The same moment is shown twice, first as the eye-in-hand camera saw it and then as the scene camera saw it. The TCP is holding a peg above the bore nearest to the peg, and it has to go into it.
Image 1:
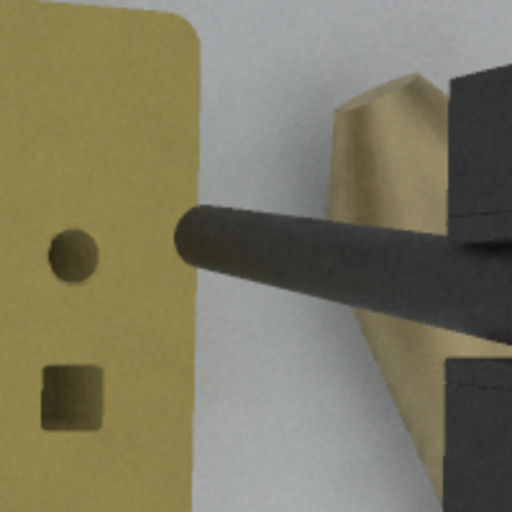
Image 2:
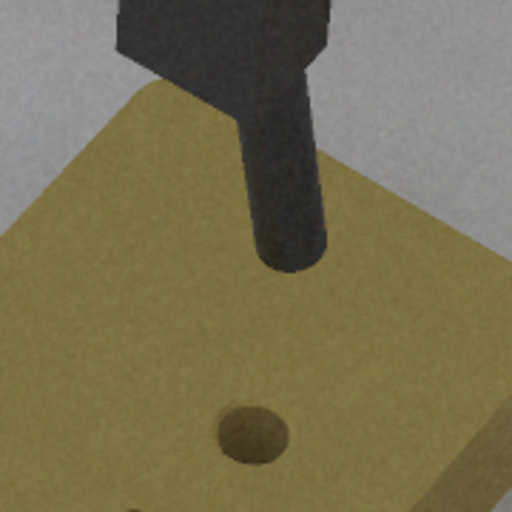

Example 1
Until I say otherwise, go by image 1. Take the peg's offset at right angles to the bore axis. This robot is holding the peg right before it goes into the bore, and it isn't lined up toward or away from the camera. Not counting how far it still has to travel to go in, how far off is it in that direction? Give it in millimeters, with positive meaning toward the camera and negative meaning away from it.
-1.8 mm
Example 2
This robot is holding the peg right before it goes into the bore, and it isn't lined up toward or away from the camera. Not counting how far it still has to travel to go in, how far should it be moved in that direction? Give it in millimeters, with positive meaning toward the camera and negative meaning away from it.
+1.8 mm
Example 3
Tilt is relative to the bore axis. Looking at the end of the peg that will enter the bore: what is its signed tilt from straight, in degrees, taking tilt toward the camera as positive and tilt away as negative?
-5°
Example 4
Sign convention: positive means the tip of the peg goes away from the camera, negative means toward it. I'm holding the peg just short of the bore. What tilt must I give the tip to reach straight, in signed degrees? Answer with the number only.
-5
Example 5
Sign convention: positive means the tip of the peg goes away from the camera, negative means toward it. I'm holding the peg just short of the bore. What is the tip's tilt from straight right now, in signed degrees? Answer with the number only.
5
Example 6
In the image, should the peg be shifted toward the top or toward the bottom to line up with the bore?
Toward the bottom
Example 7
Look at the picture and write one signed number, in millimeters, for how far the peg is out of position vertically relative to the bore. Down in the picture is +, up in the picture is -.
-1.0 mm
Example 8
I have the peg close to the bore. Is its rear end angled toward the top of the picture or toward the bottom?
Bottom
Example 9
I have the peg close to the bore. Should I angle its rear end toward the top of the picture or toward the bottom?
Top
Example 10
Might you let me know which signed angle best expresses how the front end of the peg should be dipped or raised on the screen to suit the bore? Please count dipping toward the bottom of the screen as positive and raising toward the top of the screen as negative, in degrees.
+7°
